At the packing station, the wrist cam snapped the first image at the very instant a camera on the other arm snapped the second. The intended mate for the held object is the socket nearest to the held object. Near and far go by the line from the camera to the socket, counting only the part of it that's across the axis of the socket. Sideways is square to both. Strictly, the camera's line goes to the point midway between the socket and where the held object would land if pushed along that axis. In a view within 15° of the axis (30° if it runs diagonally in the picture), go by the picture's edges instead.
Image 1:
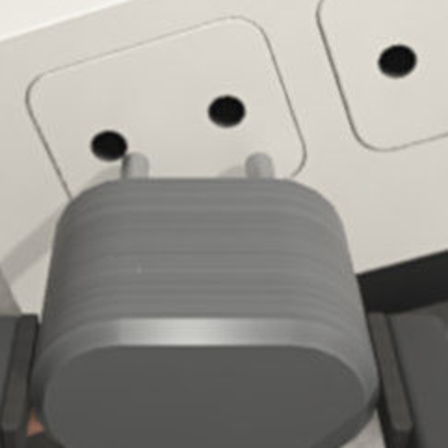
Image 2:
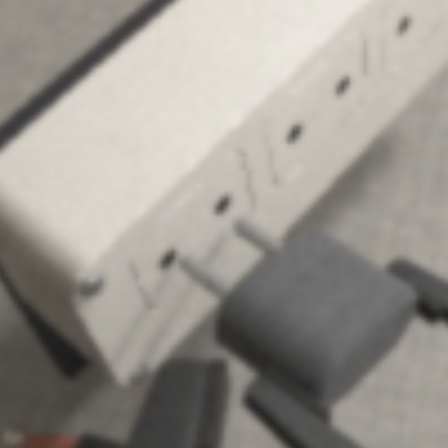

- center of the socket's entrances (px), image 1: (167, 129)
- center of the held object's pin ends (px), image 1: (197, 162)
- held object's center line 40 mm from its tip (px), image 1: (202, 354)
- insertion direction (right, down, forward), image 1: [0.00, -0.41, 0.91]
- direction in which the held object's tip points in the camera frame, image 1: [0.00, -0.41, 0.91]
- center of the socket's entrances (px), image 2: (195, 232)
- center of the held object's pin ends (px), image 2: (210, 241)
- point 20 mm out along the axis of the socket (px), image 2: (259, 278)
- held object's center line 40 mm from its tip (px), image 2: (341, 334)
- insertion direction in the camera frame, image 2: [-0.79, -0.45, 0.43]
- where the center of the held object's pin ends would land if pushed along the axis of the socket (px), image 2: (207, 238)
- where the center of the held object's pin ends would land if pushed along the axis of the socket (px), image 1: (196, 157)
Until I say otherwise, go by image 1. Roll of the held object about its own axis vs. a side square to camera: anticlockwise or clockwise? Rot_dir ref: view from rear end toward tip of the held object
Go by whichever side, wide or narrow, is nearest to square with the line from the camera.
clockwise
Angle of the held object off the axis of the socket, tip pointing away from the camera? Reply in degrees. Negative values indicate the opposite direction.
0
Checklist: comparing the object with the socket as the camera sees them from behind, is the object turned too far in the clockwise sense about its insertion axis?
Yes
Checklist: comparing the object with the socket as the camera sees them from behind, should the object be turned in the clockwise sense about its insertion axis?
No
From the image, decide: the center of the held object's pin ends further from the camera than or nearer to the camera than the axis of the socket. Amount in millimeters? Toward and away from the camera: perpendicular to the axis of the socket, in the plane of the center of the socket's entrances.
further, 5.2 mm
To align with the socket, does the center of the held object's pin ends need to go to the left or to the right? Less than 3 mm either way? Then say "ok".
left
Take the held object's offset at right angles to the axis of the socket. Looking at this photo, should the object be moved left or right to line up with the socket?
It should be moved left.
